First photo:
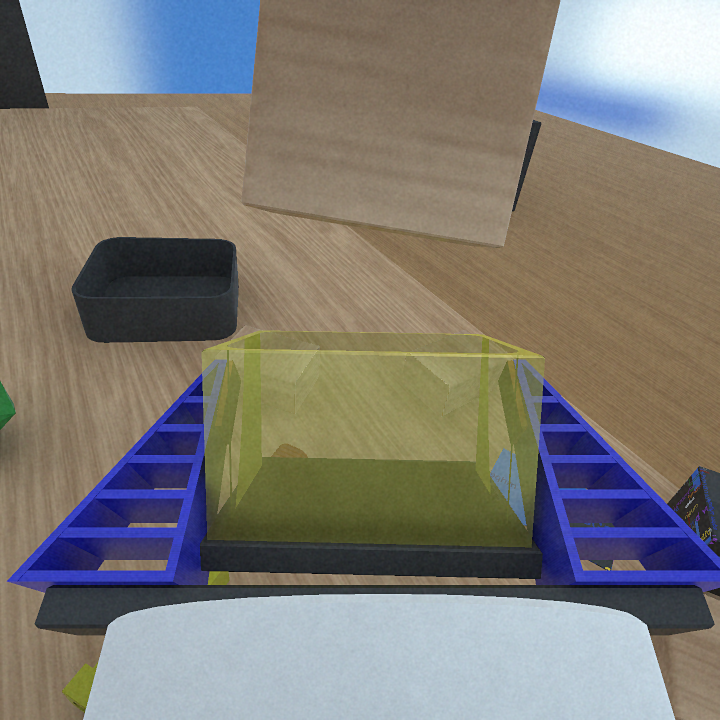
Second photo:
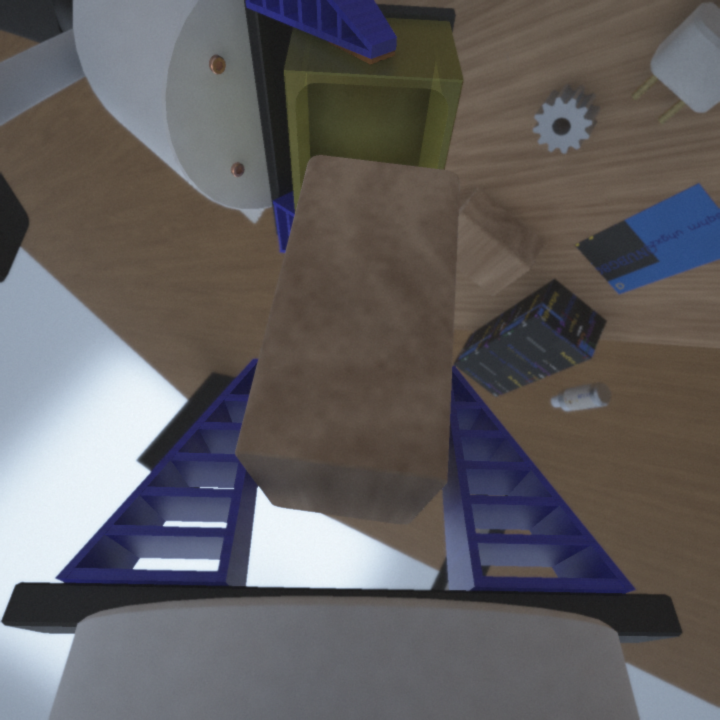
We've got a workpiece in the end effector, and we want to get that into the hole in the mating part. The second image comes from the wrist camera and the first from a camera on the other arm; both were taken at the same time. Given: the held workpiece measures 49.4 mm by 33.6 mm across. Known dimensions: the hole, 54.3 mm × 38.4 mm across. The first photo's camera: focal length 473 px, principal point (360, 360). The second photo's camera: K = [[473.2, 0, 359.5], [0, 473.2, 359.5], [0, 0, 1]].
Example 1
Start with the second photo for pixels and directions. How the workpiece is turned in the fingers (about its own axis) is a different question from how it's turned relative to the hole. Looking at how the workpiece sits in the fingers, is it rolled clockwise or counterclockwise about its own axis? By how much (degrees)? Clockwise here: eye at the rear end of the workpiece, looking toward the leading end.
0°

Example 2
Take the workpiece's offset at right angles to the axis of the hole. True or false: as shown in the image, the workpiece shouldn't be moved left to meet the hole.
False

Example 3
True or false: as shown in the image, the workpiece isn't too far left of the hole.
True

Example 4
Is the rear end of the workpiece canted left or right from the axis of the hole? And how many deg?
left, 7°

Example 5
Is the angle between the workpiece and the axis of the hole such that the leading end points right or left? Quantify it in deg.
right, 7°

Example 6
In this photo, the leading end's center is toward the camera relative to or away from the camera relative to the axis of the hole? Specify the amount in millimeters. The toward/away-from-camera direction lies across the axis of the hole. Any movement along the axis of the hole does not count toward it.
0 mm

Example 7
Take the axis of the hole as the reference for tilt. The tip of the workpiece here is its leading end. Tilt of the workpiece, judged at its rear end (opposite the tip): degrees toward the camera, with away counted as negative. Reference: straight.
-8°
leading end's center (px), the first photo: (372, 228)
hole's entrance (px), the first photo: (371, 340)
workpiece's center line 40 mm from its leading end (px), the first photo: (407, 16)
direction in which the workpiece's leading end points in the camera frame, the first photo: [-0.16, 0.96, 0.25]
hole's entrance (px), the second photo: (367, 184)
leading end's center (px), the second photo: (376, 239)
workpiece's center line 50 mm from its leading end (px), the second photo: (350, 422)
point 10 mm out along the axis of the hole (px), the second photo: (367, 206)
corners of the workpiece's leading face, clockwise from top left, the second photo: (306, 152), (463, 170), (425, 301), (316, 287)
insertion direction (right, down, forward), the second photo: [0.01, -0.82, 0.57]
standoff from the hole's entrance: 24 mm
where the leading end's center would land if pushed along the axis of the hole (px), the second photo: (375, 184)
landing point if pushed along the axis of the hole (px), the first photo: (370, 339)

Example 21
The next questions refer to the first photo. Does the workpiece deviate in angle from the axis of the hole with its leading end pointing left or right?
left

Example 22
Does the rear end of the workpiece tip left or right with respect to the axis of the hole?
right
